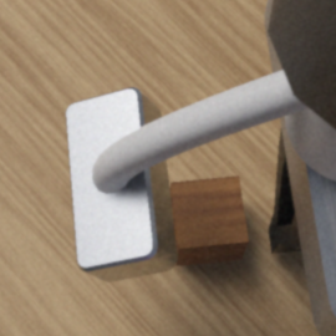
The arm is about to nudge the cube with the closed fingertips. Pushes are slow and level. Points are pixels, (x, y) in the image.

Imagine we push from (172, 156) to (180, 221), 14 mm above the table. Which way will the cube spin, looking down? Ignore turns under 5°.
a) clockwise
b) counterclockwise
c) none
b

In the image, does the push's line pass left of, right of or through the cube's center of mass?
Left of it

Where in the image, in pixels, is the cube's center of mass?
(207, 221)
